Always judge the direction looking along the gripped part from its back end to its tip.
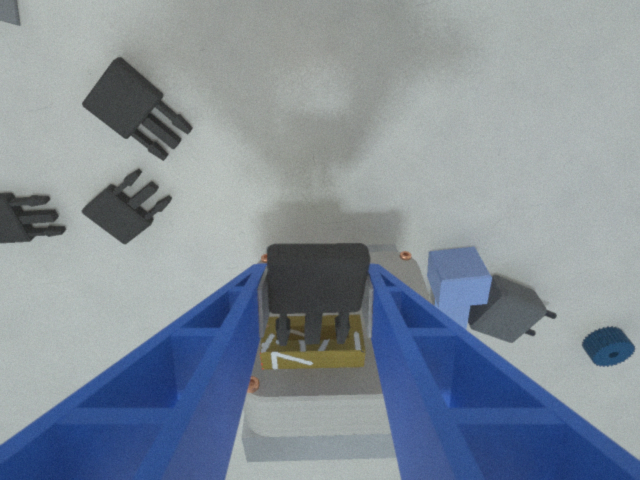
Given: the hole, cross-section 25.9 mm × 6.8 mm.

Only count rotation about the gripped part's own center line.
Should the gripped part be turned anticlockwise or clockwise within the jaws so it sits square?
clockwise
